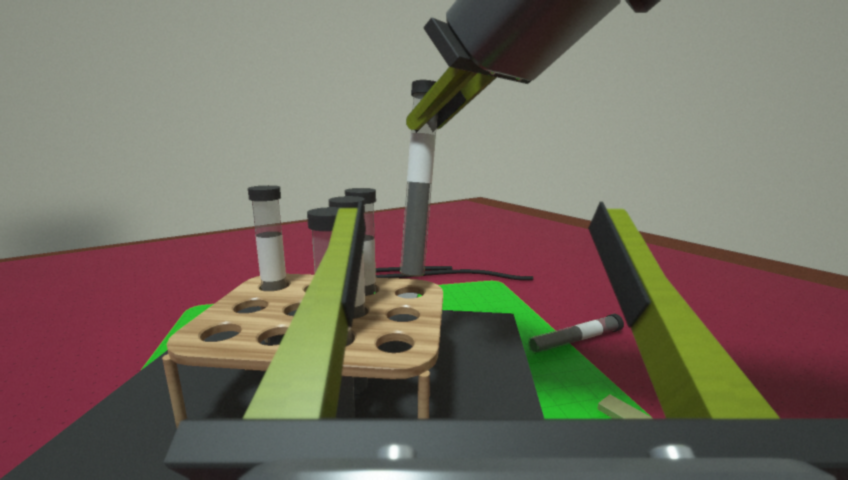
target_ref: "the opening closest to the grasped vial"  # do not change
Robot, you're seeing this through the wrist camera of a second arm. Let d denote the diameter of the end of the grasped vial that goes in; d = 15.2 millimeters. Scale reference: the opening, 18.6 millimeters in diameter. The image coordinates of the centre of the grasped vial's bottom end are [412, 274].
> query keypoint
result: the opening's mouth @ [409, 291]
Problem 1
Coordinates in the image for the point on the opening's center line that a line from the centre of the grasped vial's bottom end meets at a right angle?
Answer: [409, 274]

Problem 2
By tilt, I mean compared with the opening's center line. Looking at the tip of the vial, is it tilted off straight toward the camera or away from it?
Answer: Toward

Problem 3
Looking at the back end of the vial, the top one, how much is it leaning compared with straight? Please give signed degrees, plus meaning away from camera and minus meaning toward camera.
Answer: +10.0°

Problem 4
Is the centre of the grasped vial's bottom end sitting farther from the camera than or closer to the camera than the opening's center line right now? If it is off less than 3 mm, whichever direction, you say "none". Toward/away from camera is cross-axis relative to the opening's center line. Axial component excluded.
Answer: none

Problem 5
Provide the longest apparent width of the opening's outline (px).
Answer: 30 px

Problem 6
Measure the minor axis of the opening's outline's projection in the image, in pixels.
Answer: 12 px

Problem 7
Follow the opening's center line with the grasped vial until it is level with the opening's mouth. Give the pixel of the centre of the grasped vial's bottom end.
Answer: [412, 290]

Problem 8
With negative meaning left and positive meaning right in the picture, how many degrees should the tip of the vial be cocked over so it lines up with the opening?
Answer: 4.2°

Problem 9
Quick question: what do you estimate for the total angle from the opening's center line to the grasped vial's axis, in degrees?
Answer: 10.8 degrees
